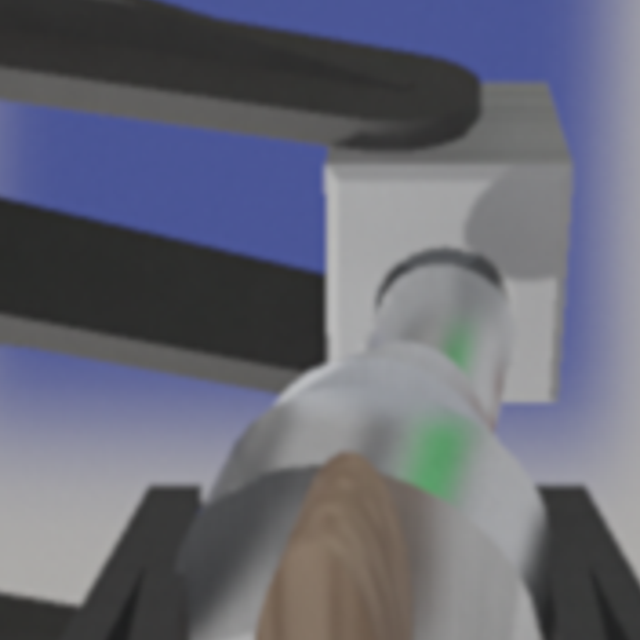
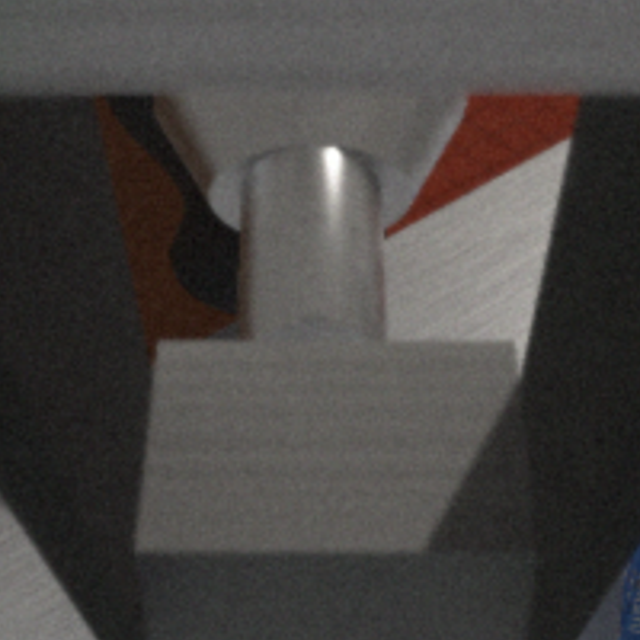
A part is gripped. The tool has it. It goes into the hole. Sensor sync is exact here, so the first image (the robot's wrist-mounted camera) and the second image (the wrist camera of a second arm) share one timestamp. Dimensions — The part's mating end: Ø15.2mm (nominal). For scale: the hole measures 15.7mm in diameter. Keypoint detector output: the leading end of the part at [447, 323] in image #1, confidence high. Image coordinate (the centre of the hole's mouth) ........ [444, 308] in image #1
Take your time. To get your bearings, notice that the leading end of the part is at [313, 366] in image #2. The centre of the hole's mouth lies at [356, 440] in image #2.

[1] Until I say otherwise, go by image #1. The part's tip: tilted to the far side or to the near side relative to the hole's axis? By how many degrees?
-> 2 degrees to the far side
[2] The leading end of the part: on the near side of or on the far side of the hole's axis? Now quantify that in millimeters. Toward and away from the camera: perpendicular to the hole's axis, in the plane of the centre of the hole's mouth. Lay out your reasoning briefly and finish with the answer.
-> Image #1: tip at [447, 323], hole at [444, 308]
Image #2: tip at [313, 366], hole at [356, 440]
Let g be the gap along the axis, d the offset away from image #1's camera, and s the offset to the right in image #1
s ≈ 0.2 mm
In image #1 it looks 1.7 mm out along the axis: 0.51 g + 0.86 d = 1.7
In image #2 it looks 7.5 mm out along the axis: 0.69 g - 0.09 d - 0.71 s = 7.5
Solving: g = 10.5 mm, d = -4.3 mm
So: 4.3 mm to the near side
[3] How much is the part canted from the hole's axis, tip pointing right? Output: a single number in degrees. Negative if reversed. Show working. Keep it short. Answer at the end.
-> Tip at [447, 323]
30 mm back along its center line: [393, 491]
If it were straight, that would be at [465, 500]
The difference has a component of 70.4 px left
At about 11.13 px/mm, that's 70.4 / 11.13 = 6.3 mm
Its rear end leans asin(6.3 / 30) = 12° that way, so its tip points right
So: 12
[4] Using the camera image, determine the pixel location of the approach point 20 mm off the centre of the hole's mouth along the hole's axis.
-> [454, 408]
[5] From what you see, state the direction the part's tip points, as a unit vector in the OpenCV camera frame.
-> [0.21, -0.37, 0.90]
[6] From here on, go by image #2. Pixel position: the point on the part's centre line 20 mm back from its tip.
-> [311, 214]
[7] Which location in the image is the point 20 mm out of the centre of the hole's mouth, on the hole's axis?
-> [355, 307]
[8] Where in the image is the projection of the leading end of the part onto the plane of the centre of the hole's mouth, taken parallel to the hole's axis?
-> [312, 438]
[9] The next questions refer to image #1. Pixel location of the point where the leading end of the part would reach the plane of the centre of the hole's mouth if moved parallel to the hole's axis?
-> [442, 276]
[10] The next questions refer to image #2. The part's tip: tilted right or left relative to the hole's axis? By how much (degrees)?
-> 1 degree right
